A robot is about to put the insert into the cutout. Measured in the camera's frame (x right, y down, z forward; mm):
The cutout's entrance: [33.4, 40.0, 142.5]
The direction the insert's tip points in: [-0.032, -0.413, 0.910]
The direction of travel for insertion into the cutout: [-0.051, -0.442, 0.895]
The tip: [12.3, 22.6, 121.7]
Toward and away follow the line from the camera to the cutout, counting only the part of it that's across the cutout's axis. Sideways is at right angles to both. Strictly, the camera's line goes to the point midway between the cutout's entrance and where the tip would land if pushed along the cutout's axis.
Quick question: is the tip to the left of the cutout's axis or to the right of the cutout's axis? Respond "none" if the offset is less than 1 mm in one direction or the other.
Left

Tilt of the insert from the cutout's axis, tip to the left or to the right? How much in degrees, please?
0°

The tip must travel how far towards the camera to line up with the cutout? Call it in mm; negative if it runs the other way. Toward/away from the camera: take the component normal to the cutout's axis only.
-30.2

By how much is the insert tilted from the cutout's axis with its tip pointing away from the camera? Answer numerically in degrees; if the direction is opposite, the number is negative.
2
